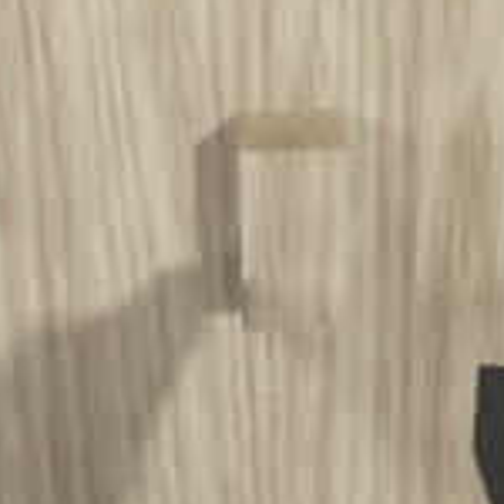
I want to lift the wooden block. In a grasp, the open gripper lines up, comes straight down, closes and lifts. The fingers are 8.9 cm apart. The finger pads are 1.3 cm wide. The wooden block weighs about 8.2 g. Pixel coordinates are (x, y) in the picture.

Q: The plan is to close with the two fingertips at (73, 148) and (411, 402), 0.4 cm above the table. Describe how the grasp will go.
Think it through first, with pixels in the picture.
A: Way in: clear.
The fingers overlap it by 1.5 cm from their tips.
They only catch its edge, so the first finger pushes it aside.
Answer: A finger catches its edge, and pushes it aside.
